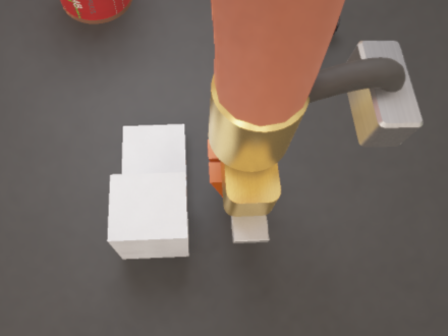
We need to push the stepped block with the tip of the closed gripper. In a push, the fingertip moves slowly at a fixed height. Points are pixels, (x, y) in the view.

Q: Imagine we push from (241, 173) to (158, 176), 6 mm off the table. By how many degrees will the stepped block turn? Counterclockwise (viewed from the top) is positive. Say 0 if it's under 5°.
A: 30
